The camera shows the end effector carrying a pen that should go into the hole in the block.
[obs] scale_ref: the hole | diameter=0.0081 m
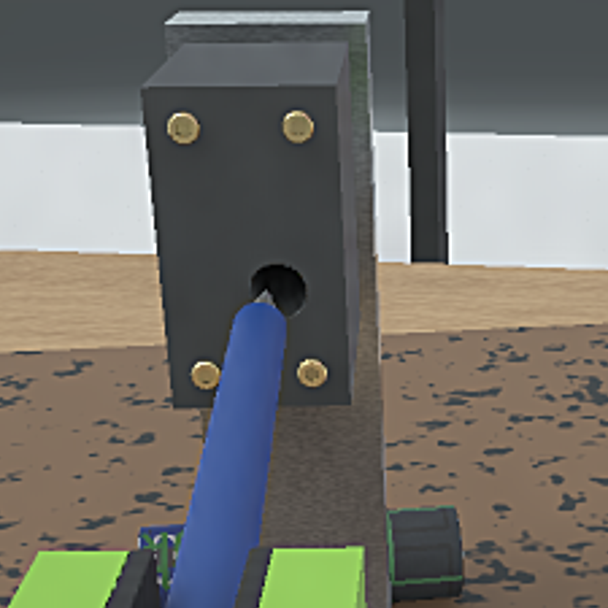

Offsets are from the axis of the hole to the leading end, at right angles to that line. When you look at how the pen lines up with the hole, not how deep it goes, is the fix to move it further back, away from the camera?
No
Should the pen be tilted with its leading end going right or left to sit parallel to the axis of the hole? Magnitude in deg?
right, 1.9°
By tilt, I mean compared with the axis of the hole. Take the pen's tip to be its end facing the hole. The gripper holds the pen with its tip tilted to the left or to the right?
The tip is tilted to the left.
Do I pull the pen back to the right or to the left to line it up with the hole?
right
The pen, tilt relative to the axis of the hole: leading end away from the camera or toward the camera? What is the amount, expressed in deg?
away, 0.7°
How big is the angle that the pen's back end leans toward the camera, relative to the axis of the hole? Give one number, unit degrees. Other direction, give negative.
+0.7
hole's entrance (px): (277, 292)
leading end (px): (266, 293)
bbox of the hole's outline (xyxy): [249, 264, 305, 318]
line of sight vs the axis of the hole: 17.2°
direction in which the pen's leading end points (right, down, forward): [-0.09, -0.43, 0.90]
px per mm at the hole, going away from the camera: 6.6
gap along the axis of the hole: 0.2 mm
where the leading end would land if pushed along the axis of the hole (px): (266, 292)
